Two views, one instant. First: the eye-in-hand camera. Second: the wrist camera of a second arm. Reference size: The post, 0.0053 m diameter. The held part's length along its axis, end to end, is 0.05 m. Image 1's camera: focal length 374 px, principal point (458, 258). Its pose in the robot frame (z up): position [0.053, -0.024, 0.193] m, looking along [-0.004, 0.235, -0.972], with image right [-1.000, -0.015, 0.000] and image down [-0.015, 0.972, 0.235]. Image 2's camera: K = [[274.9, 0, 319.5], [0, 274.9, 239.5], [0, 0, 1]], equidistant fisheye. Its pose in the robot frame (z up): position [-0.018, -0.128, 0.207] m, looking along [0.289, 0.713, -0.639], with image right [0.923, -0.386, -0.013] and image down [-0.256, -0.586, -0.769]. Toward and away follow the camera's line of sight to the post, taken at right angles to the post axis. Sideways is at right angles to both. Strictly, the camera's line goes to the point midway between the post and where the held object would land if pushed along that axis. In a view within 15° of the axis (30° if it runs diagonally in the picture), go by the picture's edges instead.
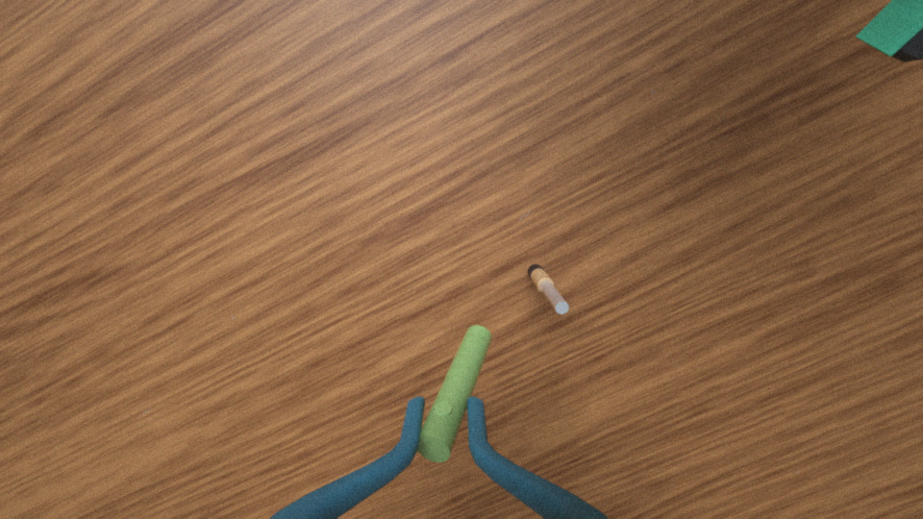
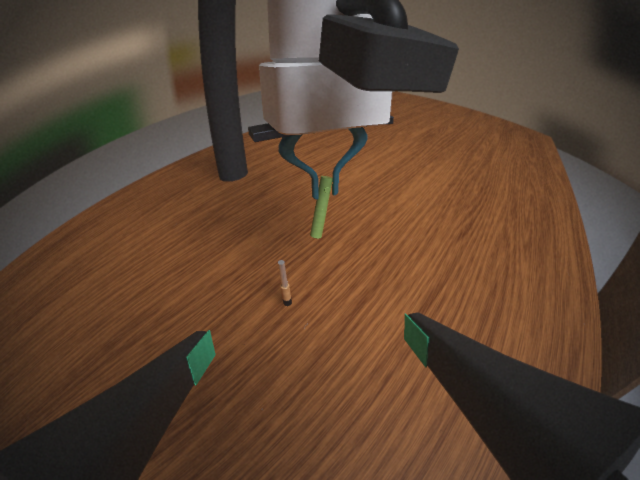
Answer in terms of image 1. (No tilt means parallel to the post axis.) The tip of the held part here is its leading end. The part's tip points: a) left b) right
b

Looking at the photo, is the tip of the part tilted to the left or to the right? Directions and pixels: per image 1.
To the right.

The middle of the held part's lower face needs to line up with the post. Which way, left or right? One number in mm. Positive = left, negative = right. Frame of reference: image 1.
-33.4

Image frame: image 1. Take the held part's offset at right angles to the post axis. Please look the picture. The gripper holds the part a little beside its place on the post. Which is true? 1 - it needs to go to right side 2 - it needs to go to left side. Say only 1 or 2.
1

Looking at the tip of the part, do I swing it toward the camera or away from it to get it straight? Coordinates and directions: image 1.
Away
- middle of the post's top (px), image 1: (562, 307)
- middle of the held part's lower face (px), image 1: (479, 335)
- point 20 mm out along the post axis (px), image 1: (577, 329)
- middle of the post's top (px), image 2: (281, 262)
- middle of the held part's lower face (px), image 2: (315, 236)
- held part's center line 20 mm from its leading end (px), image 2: (320, 213)
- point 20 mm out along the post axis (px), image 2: (278, 243)
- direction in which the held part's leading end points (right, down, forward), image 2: [-0.18, 0.91, 0.37]
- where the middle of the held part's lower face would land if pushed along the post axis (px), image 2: (316, 245)
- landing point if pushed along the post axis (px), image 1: (477, 324)

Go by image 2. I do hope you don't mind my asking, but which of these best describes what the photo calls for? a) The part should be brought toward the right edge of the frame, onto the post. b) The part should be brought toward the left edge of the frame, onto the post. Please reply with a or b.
b

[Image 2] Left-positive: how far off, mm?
-29.8 mm
